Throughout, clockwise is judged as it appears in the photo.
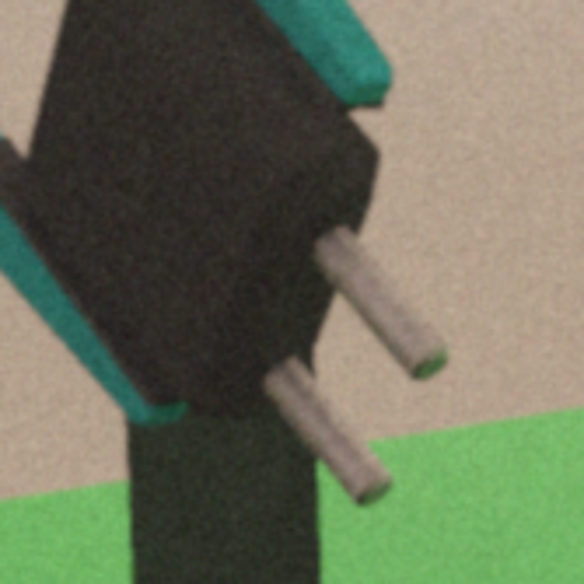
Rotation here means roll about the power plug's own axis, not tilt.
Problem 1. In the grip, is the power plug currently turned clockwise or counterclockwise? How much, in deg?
17 degrees counterclockwise
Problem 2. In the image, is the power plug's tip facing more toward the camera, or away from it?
Toward
